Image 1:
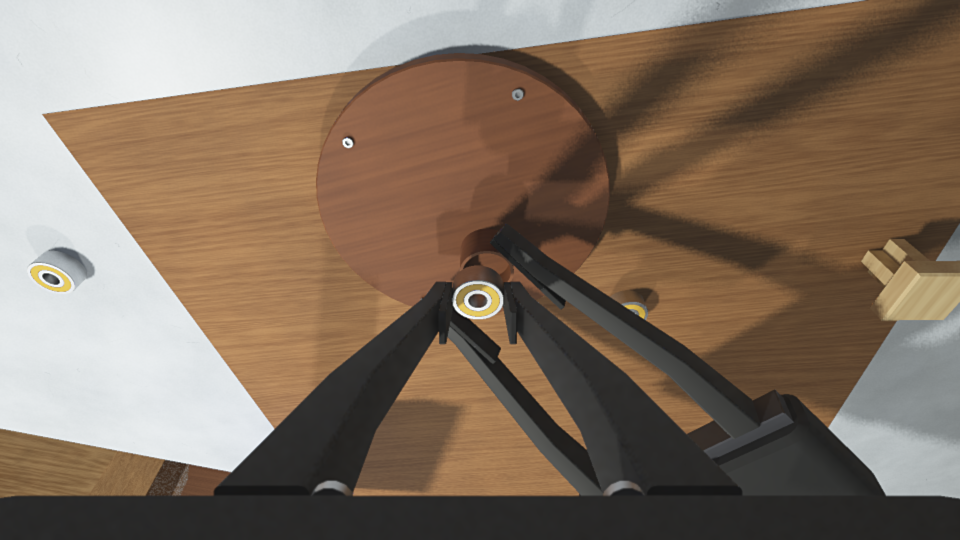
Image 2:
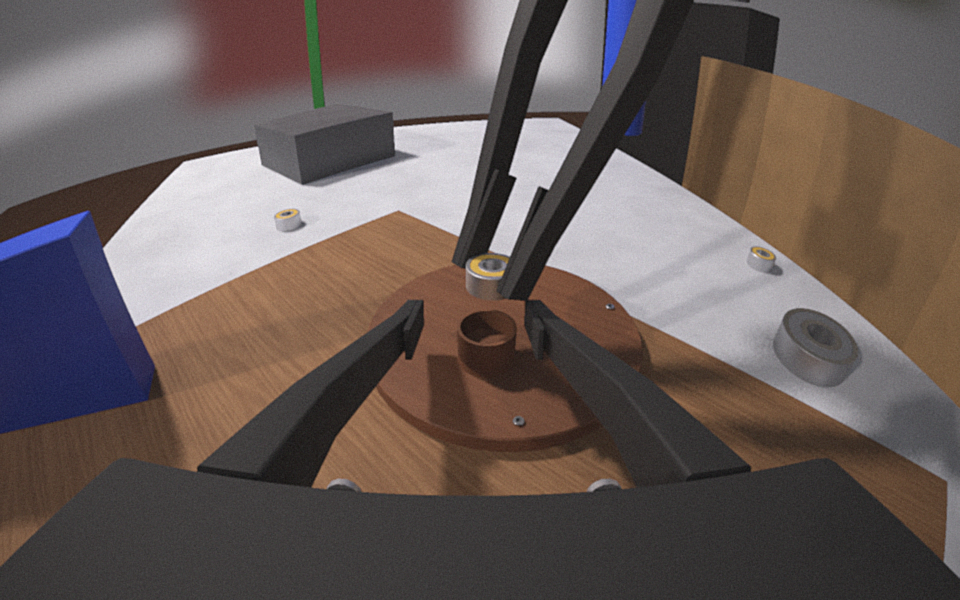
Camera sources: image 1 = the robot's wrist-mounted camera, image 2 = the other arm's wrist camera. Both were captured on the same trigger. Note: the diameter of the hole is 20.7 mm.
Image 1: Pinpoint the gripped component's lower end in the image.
(478, 285)
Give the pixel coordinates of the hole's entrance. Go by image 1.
(486, 272)
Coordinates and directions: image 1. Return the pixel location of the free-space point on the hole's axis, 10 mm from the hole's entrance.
(487, 288)
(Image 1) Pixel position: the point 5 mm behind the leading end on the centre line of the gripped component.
(478, 293)
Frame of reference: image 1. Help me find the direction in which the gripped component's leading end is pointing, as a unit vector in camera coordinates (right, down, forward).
[0.01, -0.64, 0.77]
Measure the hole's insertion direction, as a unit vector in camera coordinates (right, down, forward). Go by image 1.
[0.00, -0.65, 0.76]
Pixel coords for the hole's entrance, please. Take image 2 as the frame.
(486, 326)
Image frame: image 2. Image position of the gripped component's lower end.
(492, 286)
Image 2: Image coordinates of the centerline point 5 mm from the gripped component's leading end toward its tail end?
(492, 274)
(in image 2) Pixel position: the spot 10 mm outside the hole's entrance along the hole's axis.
(487, 305)
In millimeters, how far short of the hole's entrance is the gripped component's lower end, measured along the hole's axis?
14.5 mm
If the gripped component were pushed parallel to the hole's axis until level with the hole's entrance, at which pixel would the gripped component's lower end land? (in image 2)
(491, 316)
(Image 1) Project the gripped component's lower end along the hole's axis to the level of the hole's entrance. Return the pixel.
(478, 262)
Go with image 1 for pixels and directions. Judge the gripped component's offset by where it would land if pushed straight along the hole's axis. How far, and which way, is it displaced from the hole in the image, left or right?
3.6 mm left
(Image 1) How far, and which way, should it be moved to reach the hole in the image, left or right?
3.6 mm right
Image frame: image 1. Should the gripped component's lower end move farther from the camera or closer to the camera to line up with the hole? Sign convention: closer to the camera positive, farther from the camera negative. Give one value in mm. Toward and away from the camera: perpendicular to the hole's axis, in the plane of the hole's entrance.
-5.5
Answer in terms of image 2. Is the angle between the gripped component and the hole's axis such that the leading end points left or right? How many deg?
left, 0.2°
